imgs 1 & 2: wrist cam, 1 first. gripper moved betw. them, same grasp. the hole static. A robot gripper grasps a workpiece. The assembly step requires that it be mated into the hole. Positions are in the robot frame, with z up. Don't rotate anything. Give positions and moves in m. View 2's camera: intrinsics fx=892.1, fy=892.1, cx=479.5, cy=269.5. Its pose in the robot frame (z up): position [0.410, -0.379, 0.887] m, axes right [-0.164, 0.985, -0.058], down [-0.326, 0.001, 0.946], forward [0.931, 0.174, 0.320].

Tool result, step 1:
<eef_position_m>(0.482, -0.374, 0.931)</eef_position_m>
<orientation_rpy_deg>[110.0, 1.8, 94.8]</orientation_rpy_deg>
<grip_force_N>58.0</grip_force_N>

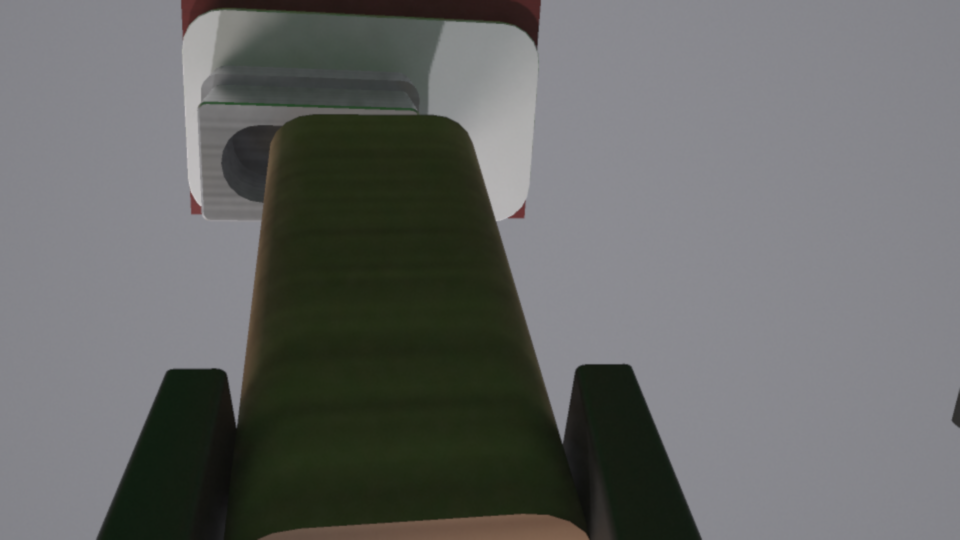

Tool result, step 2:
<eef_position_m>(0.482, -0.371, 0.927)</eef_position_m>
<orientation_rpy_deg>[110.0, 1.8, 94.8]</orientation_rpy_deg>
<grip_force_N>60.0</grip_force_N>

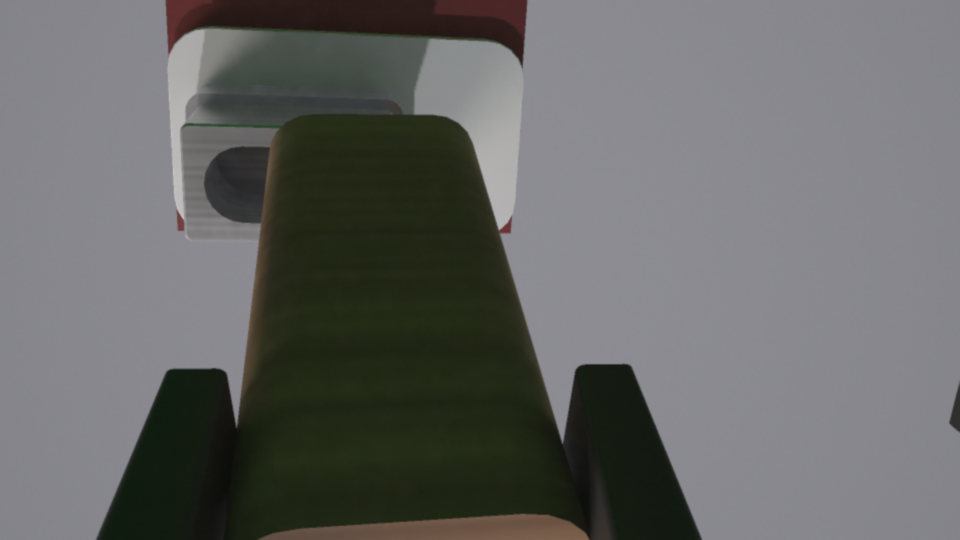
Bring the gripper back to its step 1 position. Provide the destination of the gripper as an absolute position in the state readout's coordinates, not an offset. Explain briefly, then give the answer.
Now at (0.482, -0.371, 0.927)
Move by (0.000, -0.003, 0.004)
x: 0.482 + 0.000 = 0.482
y: -0.371 - 0.003 = -0.374
z: 0.927 + 0.004 = 0.931
Answer: (0.482, -0.374, 0.931)
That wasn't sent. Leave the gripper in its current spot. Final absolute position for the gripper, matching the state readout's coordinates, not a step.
(0.482, -0.371, 0.927)
